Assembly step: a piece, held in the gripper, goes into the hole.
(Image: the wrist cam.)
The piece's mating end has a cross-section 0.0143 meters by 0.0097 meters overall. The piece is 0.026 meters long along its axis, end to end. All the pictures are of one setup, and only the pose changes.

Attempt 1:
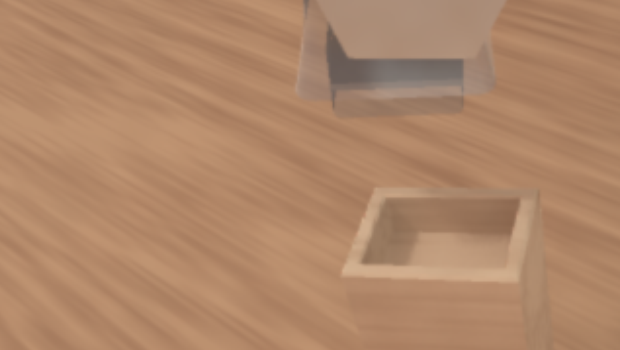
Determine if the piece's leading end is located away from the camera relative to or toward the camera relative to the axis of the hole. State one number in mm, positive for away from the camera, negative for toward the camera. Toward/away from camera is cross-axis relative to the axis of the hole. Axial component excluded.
13.3
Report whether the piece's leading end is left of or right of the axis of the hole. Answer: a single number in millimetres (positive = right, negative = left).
-1.5
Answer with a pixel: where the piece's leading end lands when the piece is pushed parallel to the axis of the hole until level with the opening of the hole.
(414, 163)
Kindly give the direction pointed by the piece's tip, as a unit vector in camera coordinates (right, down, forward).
[0.04, 0.63, 0.77]

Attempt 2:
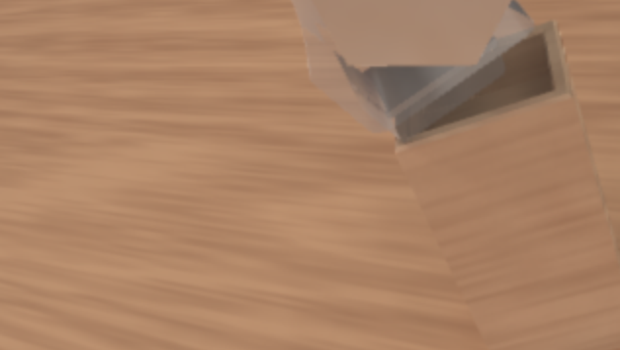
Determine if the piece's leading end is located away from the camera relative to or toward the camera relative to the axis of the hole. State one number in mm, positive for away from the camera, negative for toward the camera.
1.0
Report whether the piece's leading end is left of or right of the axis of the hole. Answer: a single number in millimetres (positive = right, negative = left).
-4.9
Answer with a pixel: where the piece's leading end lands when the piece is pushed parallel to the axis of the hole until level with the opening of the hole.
(434, 95)
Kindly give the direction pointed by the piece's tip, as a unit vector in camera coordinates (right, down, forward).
[0.35, 0.59, 0.73]
